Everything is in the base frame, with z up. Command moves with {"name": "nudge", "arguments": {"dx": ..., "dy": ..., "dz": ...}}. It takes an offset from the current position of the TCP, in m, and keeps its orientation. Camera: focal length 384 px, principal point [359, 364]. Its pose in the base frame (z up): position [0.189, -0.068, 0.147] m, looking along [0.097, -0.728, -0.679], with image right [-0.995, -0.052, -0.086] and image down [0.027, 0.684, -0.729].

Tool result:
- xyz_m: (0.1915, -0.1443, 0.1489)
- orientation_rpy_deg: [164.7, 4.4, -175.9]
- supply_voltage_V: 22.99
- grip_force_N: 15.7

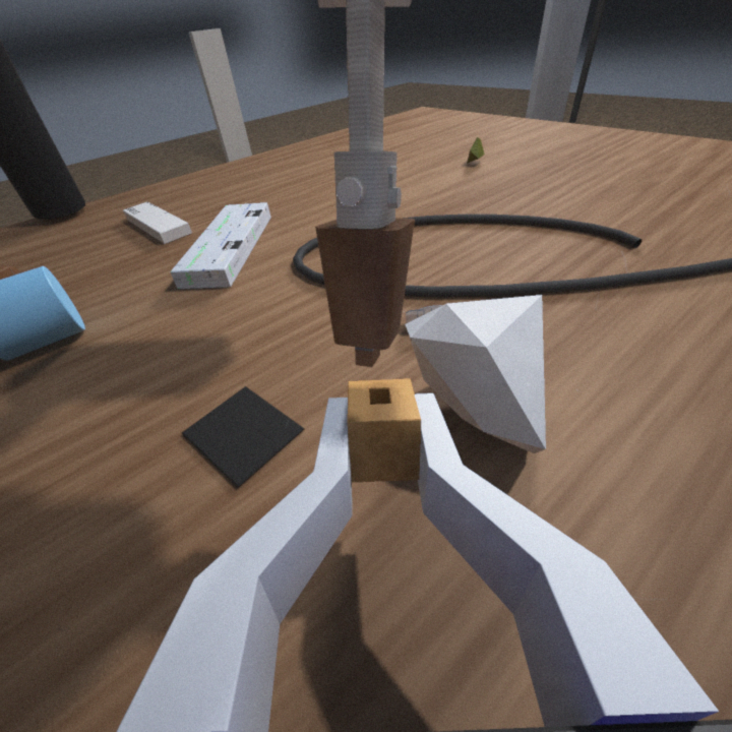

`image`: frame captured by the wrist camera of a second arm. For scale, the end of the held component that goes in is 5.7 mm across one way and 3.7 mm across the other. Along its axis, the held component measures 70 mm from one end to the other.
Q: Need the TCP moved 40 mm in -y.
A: {"name": "nudge", "arguments": {"dx": 0.0000, "dy": -0.0400, "dz": 0.0000}}
